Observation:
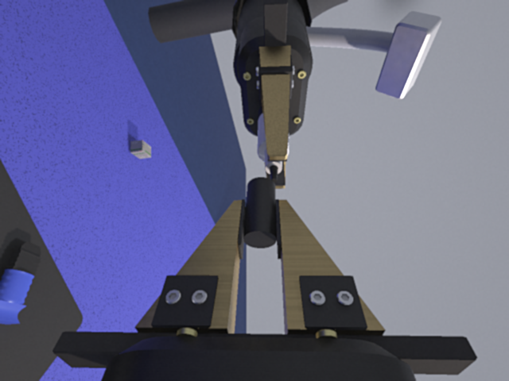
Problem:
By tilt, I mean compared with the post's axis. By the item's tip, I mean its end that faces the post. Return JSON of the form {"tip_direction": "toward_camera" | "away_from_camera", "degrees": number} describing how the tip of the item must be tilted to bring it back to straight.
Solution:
{"tip_direction": "away_from_camera", "degrees": 4}
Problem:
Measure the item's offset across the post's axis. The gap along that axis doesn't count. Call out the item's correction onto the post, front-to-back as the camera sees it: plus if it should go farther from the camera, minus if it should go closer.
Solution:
-3 mm
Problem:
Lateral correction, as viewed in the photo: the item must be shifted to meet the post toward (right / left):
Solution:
Right
